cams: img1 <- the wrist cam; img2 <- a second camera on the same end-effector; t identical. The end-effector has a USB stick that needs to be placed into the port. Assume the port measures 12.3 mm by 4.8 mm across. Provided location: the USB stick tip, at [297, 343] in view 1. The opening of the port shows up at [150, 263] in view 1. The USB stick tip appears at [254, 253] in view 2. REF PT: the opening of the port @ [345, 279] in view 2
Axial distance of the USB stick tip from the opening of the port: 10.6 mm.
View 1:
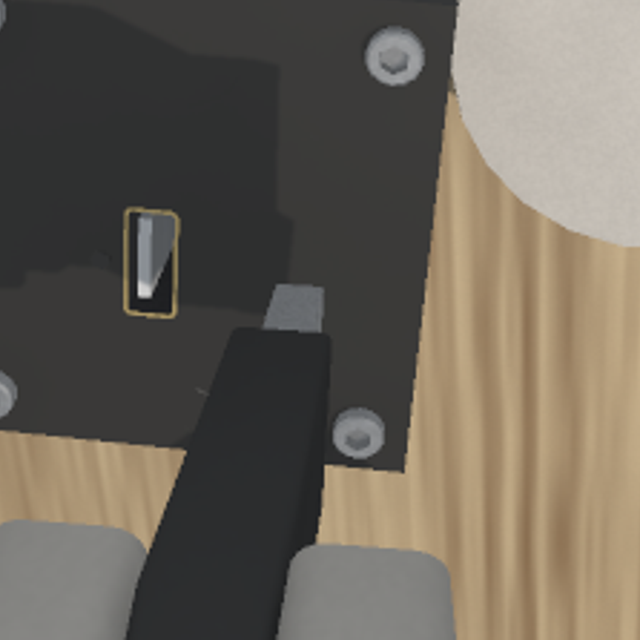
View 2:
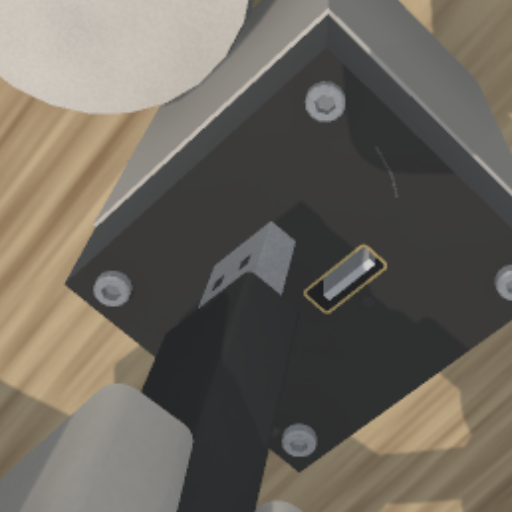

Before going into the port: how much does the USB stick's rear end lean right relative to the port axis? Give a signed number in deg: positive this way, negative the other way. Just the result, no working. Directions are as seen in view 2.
-6
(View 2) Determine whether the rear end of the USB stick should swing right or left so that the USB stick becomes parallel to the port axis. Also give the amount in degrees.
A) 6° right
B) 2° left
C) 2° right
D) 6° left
A
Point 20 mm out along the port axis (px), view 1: [86, 400]
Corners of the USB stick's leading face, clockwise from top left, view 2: [214, 265], [271, 219], [296, 240], [238, 285]
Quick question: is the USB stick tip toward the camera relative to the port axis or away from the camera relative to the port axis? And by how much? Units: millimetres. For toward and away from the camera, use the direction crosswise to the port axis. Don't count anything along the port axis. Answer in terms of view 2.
10.8 mm toward
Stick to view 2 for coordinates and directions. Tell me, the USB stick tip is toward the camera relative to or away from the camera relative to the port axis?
Toward
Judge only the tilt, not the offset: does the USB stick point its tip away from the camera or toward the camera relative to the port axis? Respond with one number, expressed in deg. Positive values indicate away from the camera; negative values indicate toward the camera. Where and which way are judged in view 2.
-7
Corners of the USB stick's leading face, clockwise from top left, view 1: [276, 282], [324, 285], [317, 402], [270, 399]
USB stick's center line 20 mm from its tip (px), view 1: [262, 478]
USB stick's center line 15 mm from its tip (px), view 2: [225, 340]
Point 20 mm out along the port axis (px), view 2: [346, 378]
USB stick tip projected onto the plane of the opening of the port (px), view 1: [312, 275]
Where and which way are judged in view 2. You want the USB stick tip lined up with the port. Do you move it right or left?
Right
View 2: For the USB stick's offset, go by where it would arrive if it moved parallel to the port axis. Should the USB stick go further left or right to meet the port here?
right
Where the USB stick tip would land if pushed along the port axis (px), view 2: [262, 210]
